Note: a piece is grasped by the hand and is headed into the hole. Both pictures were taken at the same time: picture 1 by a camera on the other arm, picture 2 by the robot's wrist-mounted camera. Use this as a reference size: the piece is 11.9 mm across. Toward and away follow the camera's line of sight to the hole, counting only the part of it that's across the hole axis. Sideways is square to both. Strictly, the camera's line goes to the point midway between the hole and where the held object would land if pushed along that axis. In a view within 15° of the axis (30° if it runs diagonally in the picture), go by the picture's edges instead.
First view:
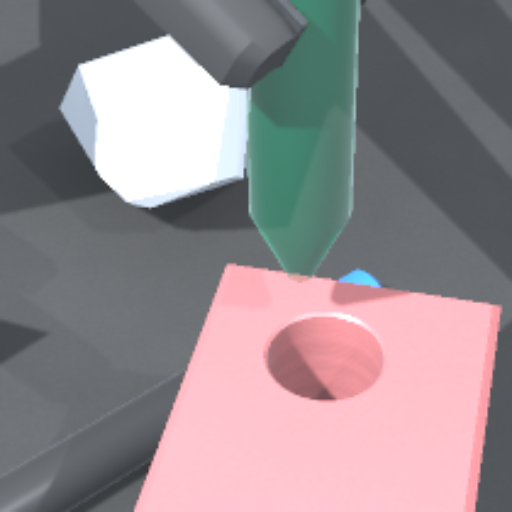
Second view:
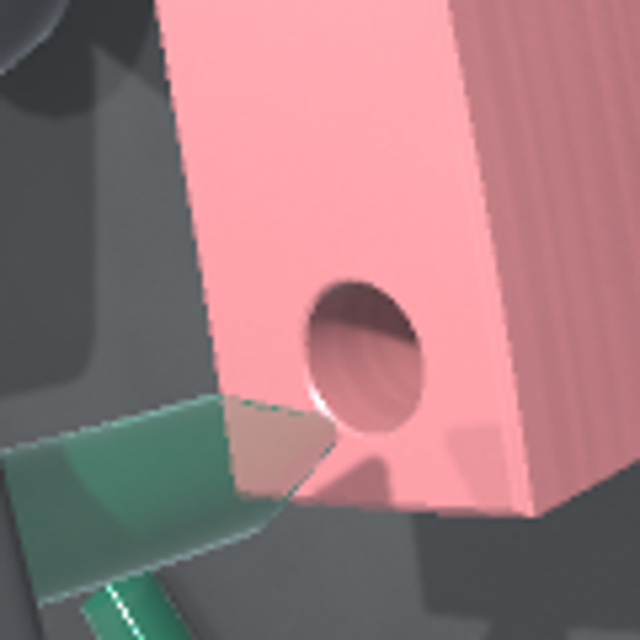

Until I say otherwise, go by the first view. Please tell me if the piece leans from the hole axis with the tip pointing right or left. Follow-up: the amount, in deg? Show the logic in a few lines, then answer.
Tip at (300, 273)
30 mm back along its center line: (301, 69)
If it were straight, that would be at (308, 65)
The difference has a component of 6.6 px left
At about 9.42 px/mm, that's 6.6 / 9.42 = 0.7 mm
Its tail end leans asin(0.7 / 30) = 1° that way, so its tip points right
So: 1° right

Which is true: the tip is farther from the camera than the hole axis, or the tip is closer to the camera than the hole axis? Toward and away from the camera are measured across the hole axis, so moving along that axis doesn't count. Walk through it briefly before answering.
The first view: tip at (300, 273), hole at (325, 354)
The second view: tip at (324, 432), hole at (359, 360)
Let g be the gap along the axis, d the offset away from the first view's camera, and s the offset to the right in the first view
s ≈ -3.5 mm
In the first view it looks 9.5 mm out along the axis: 0.7 g + 0.72 d + 0.01 s = 9.5
In the second view it looks 4.8 mm across the axis (down is positive): 1.0 d - 0.09 s = 4.8
Solving: g = 9.0 mm, d = 4.5 mm
So: farther

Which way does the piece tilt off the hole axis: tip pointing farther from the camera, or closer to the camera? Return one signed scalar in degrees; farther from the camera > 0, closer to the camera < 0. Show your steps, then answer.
If it were straight, the piece would be seen about 48° from end-on
It's seen about 46° from end-on
Its tail end leans 48 - 46 = 2° closer to the camera, so its tip points farther from the camera
So: 2

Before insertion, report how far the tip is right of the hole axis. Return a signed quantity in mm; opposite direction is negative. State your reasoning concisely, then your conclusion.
Tip at (300, 273), hole at (325, 354)
Gap along the axis ≈ 9.1 mm
Pushed straight in, it lands at (298, 327)
Its miss has a component of 28.8 px left
Scale that way ≈ 8.12 px/mm
Offset = 28.8 / 8.12 = 3.5 mm
So: -3.5

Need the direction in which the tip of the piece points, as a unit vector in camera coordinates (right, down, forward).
[-0.06, 0.77, 0.64]

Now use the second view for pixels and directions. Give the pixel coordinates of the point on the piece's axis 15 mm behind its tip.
(184, 479)

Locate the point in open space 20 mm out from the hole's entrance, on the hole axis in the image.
(182, 422)

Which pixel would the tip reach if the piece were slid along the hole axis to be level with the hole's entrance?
(401, 401)
